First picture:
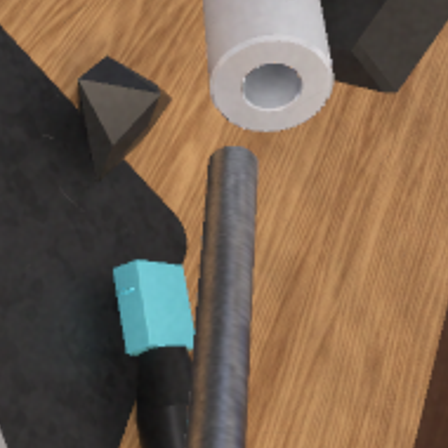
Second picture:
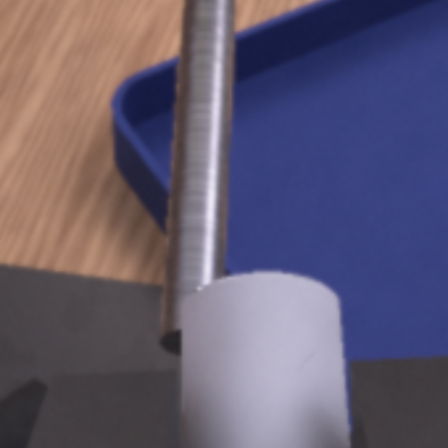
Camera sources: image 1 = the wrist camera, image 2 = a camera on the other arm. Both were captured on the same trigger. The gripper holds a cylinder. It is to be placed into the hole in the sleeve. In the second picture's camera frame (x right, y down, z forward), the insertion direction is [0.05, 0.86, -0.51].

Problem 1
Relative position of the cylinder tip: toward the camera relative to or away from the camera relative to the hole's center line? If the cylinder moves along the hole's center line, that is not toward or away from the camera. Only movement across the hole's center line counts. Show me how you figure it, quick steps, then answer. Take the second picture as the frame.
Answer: The second picture: tip at (190,343), hole at (259,303)
The first picture: tip at (233,164), hole at (271,87)
Let g be the gap along the axis, d the offset away from the second picture's camera, and s the offset to the right in the second picture
s ≈ -5.6 mm
In the second picture it looks -3.0 mm out along the axis: 0.92 g - 0.39 d - 0.01 s = -3.0
In the first picture it looks -5.0 mm across the axis (right is positive): -0.88 d - 0.48 s = -5.0
Solving: g = 0.4 mm, d = 8.7 mm
=> away

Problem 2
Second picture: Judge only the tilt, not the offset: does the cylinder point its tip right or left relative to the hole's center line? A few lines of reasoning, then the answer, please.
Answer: Tip at (190,343)
30 mm back along its center line: (206,60)
If it were straight, that would be at (185,44)
The difference has a component of 20.4 px right
At about 10.52 px/mm, that's 20.4 / 10.52 = 1.9 mm
Its rear end leans asin(1.9 / 30) = 4° that way, so its tip points left
=> left

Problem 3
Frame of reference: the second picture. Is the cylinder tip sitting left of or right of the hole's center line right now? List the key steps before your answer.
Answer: Tip at (190,343), hole at (259,303)
Gap along the axis ≈ 0.4 mm
Pushed straight in, it lands at (191,348)
Its miss has a component of 70.1 px left
Scale that way ≈ 12.45 px/mm
Offset = 70.1 / 12.45 = 5.6 mm
=> left
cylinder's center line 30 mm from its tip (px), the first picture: (218,399)
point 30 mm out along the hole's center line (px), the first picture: (302,324)
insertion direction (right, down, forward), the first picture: [-0.04, -0.75, 0.66]
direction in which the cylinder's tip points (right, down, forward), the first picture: [0.07, -0.75, 0.66]
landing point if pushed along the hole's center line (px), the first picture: (233,161)

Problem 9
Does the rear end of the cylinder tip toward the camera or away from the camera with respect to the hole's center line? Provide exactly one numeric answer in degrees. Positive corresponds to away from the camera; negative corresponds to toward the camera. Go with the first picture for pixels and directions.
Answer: -1

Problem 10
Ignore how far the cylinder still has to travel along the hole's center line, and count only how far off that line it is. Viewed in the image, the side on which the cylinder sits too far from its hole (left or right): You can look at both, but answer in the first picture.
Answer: Left

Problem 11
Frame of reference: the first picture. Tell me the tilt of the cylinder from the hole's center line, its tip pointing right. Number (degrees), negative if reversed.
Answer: 6
